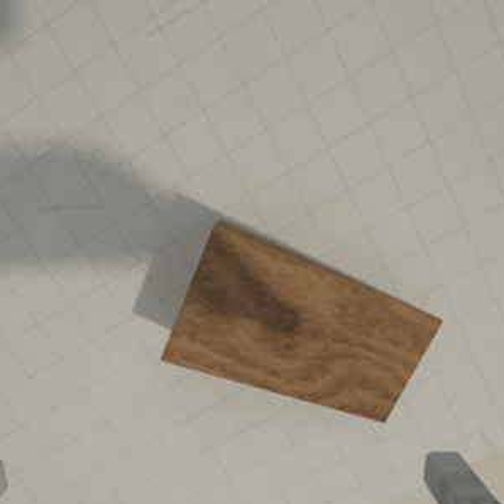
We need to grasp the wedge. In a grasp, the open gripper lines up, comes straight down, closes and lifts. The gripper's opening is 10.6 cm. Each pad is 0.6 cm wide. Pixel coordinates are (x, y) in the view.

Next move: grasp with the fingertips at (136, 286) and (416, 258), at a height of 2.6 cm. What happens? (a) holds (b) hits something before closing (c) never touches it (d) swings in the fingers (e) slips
e
